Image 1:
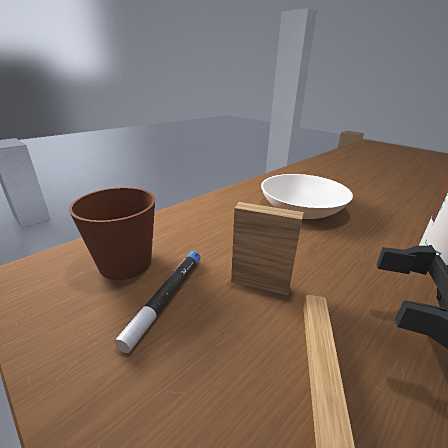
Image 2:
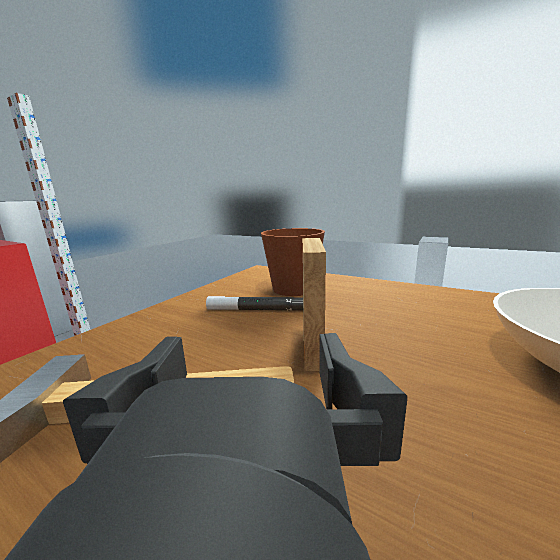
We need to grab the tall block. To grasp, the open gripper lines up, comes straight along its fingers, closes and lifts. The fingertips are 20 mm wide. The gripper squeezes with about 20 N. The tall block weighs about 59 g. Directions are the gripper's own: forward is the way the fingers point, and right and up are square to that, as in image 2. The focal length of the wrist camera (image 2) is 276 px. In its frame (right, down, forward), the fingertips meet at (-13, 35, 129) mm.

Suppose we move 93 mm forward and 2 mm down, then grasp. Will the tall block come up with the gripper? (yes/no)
no

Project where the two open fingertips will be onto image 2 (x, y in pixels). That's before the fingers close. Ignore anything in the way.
(226, 292) and (305, 290)

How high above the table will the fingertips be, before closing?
62 mm
